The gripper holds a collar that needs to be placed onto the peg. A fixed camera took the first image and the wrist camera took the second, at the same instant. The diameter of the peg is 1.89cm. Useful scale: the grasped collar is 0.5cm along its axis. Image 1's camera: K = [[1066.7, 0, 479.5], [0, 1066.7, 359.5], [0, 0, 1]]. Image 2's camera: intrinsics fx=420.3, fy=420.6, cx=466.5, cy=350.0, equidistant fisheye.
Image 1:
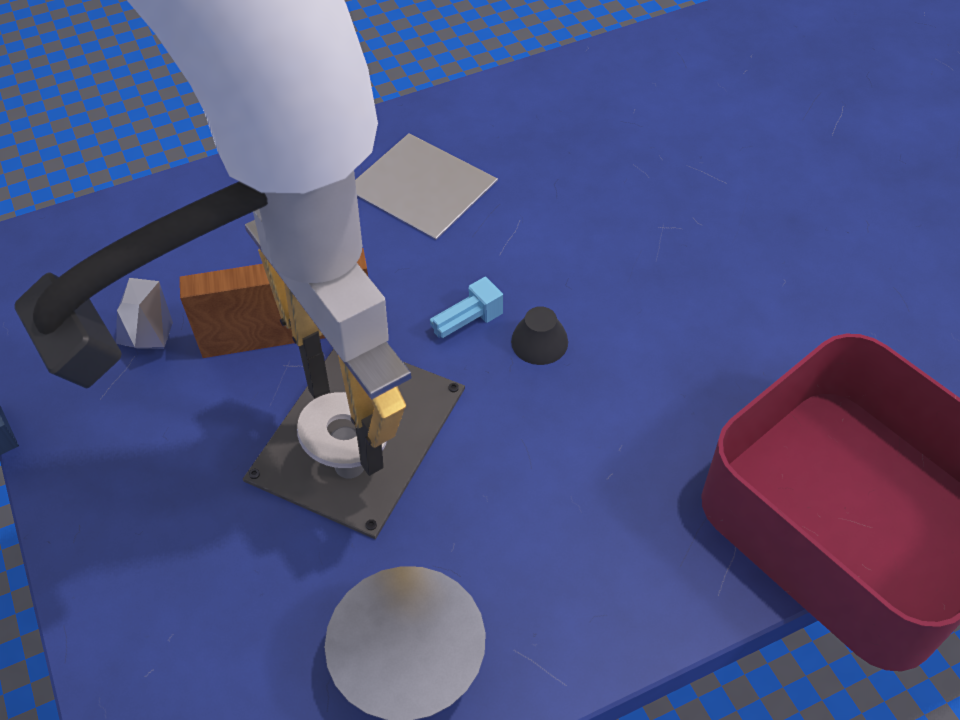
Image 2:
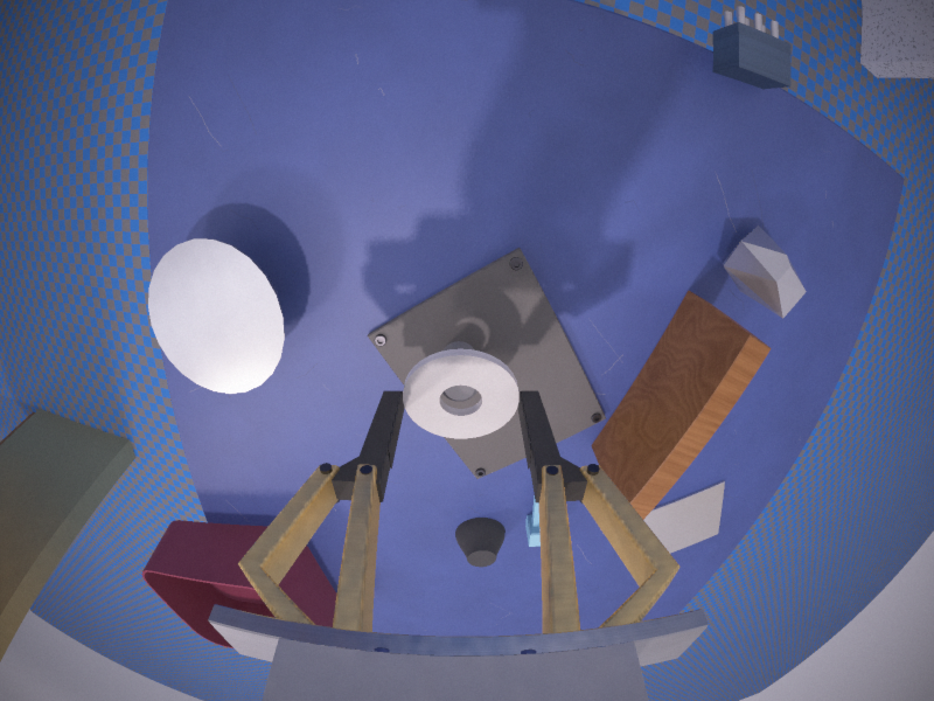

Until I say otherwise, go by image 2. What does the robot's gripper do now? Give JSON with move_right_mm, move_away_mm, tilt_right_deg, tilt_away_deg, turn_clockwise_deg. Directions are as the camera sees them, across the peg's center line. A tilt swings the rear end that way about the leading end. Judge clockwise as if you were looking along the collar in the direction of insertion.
{"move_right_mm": -0.7, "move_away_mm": -0.4, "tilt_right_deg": 1, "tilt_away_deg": -12, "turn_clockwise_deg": 0}
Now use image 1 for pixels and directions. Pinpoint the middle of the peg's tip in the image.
(344, 437)
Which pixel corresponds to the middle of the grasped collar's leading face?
(342, 431)
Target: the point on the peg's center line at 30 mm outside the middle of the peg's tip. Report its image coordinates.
(337, 409)
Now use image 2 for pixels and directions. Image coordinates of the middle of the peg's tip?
(459, 387)
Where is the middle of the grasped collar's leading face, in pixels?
(460, 394)
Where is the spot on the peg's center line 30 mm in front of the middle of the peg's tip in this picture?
(459, 424)
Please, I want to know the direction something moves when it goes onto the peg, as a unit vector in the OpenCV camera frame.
[-0.02, -0.44, 0.90]
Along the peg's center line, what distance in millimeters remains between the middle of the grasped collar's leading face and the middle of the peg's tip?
6 mm
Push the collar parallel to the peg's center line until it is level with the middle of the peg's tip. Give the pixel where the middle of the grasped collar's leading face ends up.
(460, 387)
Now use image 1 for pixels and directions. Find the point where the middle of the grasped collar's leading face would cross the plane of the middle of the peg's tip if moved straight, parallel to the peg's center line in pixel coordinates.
(344, 436)
